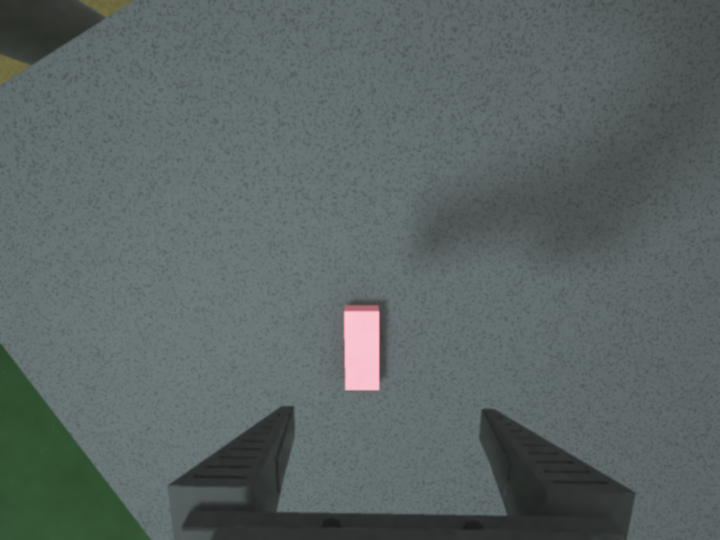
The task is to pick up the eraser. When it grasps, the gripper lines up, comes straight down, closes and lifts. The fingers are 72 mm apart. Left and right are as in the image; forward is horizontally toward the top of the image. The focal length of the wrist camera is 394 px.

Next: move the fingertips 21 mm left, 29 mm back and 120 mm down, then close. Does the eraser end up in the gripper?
Yes
